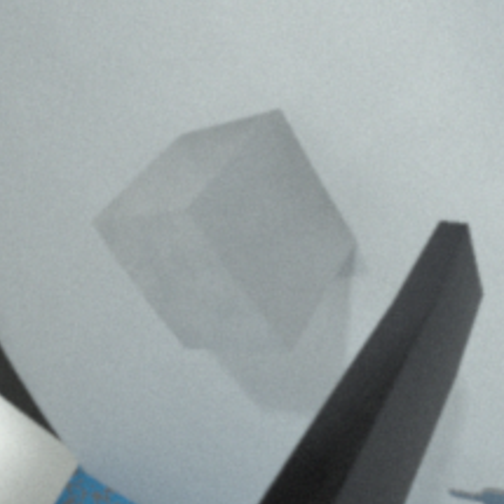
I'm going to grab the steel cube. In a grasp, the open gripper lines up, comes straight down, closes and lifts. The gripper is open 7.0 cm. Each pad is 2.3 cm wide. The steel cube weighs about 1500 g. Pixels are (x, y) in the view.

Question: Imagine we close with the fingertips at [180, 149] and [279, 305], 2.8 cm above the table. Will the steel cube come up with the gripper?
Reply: Yes
